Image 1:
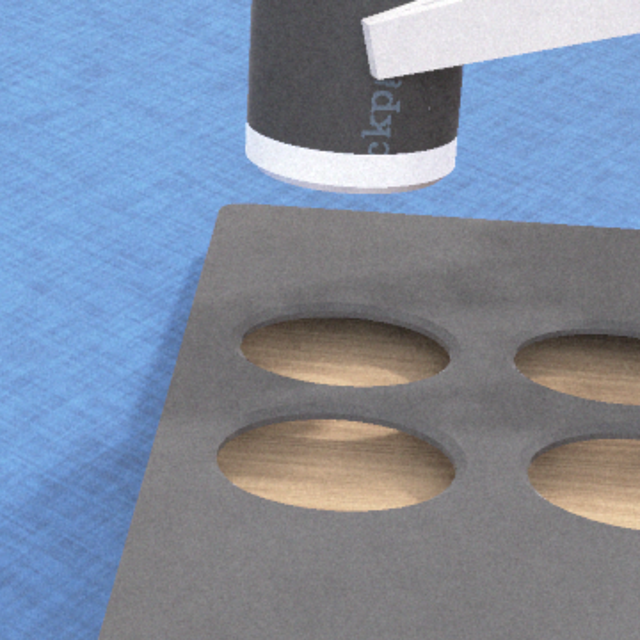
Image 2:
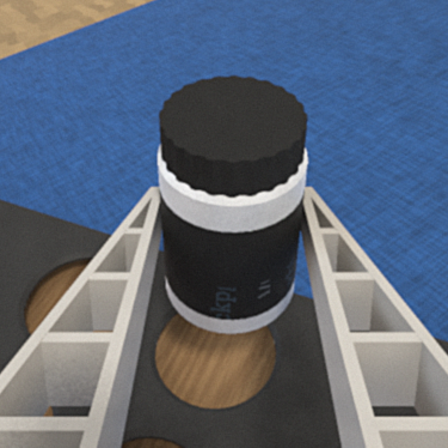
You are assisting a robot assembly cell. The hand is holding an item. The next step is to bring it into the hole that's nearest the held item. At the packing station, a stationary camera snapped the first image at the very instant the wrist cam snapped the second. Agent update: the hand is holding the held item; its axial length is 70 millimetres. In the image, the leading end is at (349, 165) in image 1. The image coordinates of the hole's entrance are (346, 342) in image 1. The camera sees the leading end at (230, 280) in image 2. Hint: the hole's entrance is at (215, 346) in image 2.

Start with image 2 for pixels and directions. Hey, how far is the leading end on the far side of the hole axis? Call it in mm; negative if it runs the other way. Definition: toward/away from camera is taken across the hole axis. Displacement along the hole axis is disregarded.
-0.3
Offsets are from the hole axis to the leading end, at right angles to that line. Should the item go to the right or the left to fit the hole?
It should go to the left.
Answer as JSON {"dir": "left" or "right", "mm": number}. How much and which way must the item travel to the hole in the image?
{"dir": "left", "mm": 5.0}
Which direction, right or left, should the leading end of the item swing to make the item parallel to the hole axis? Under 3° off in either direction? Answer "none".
none
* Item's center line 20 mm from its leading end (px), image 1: (355, 70)
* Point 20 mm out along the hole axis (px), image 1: (351, 253)
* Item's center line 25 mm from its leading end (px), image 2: (231, 228)
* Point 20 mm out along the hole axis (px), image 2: (215, 312)
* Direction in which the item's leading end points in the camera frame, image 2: [-0.01, 0.84, 0.54]
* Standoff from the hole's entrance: 37.7 mm
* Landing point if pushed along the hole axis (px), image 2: (228, 347)
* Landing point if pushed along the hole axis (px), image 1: (339, 333)
